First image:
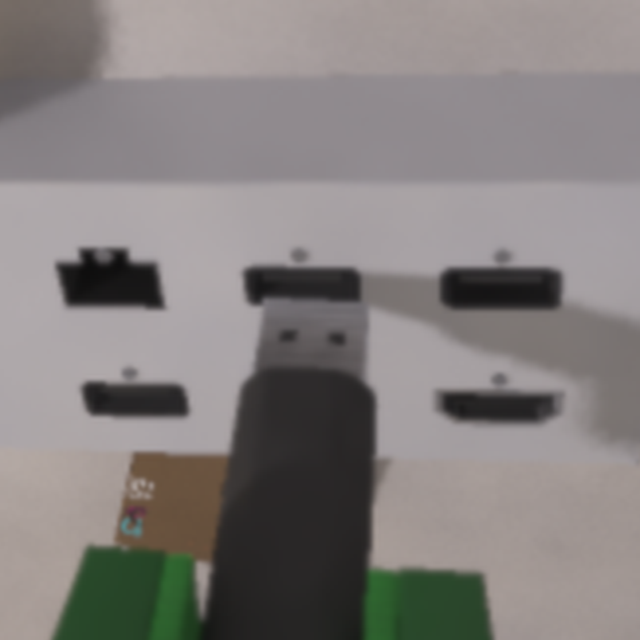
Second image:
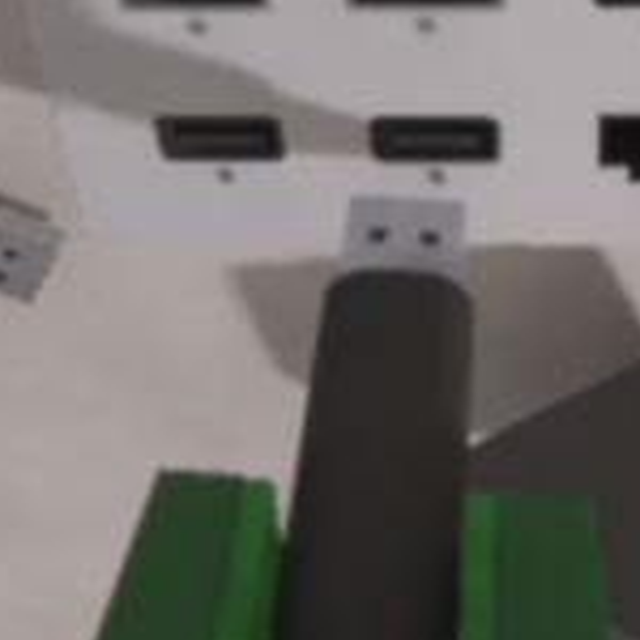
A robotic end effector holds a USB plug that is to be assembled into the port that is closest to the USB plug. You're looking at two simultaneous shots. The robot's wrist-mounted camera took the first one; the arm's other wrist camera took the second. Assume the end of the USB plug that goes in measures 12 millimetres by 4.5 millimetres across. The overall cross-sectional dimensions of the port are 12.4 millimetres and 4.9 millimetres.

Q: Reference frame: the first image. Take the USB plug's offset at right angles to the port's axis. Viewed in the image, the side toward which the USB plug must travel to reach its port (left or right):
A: Left
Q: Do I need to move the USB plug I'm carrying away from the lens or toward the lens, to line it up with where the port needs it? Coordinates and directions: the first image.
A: I need to move it away from the lens.
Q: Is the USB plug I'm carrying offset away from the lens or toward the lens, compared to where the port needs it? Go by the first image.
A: It's offset toward the lens.
